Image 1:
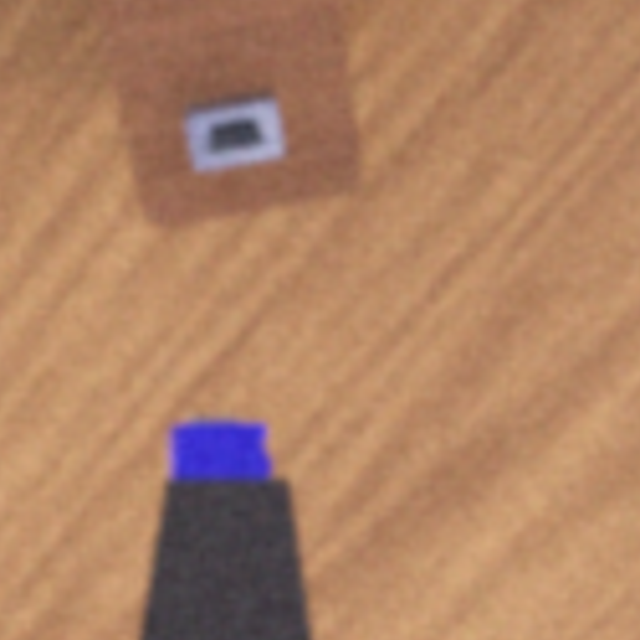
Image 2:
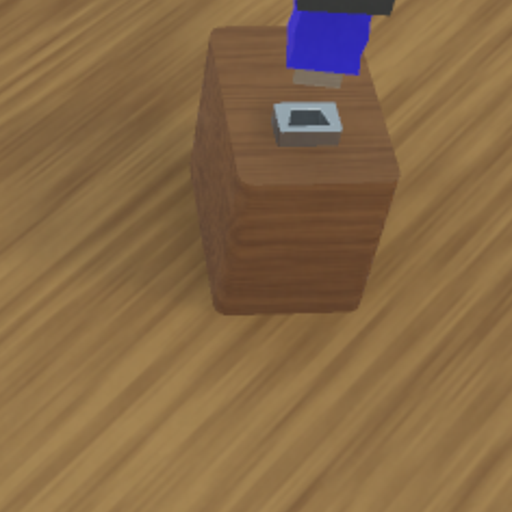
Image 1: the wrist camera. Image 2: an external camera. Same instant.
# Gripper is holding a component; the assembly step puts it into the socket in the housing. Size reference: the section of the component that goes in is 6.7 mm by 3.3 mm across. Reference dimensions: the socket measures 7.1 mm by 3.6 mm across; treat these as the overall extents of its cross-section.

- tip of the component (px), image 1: (214, 427)
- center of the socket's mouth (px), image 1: (235, 136)
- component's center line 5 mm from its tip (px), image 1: (217, 454)
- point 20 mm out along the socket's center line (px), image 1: (246, 218)
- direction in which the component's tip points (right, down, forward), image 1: [-0.06, -0.59, 0.80]
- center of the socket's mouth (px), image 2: (307, 117)
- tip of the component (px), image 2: (315, 78)
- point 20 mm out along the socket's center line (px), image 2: (328, 27)
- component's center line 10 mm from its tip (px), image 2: (328, 26)
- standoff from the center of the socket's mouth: 28.1 mm
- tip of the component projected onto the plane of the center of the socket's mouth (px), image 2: (285, 207)
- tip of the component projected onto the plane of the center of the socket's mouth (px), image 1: (203, 295)
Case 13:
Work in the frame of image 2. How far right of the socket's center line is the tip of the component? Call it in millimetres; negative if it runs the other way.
-0.2
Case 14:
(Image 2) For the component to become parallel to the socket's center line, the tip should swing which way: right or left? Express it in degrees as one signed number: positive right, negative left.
0
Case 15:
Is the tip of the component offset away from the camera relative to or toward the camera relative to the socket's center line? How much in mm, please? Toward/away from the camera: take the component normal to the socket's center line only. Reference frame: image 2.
toward, 20.9 mm
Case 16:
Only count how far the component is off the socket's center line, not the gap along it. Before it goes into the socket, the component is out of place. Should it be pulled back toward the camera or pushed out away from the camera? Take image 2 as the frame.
Pushed out
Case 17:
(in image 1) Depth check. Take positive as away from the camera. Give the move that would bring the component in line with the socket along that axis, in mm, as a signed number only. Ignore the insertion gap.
-20.1
